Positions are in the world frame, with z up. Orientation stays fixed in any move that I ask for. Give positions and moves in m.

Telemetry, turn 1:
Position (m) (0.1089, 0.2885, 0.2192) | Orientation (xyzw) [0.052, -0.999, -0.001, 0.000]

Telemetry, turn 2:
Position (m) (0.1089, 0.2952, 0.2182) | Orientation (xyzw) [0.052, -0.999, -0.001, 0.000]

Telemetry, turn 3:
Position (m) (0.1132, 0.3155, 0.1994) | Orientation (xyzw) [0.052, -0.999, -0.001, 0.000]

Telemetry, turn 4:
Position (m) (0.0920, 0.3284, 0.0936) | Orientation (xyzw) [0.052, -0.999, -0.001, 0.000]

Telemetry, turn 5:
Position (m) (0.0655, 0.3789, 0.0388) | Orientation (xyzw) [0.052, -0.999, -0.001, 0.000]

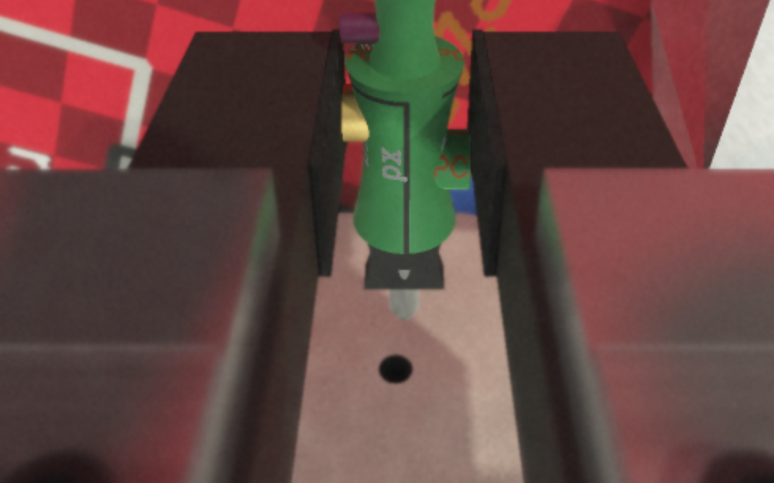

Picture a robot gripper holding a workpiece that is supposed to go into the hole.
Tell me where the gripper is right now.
(0.0655, 0.3789, 0.0388)
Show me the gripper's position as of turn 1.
(0.1089, 0.2885, 0.2192)
